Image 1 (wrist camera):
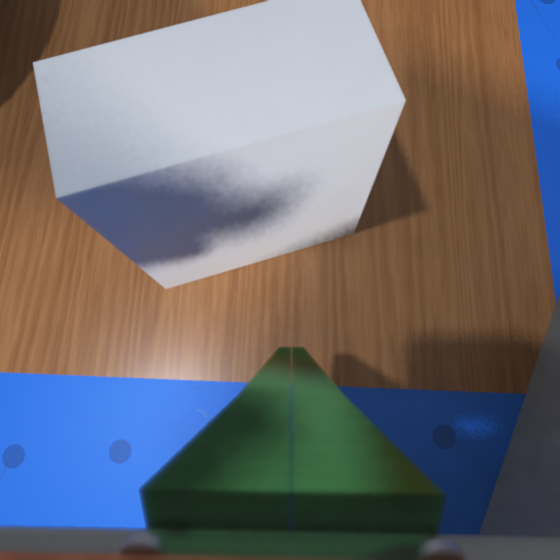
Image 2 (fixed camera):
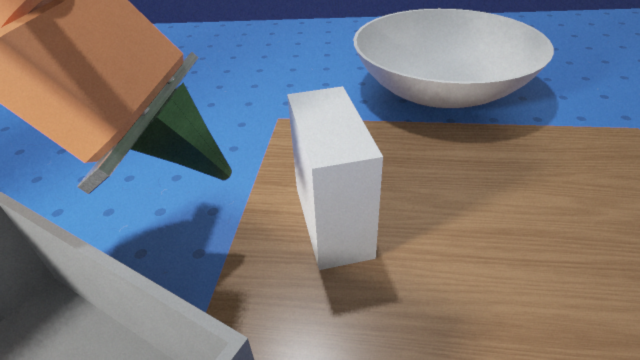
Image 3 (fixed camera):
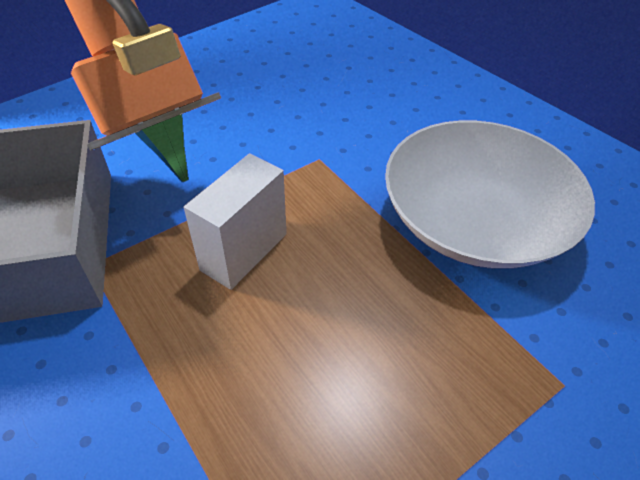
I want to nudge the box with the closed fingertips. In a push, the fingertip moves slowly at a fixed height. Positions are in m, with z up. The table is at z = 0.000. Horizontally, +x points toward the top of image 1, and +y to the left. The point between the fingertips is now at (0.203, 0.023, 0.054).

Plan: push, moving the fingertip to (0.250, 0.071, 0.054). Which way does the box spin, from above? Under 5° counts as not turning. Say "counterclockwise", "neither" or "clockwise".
clockwise

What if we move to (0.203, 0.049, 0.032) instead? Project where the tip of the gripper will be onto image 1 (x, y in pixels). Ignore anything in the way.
(209, 360)

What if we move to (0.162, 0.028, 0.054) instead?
(272, 534)

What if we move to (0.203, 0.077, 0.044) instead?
(102, 357)
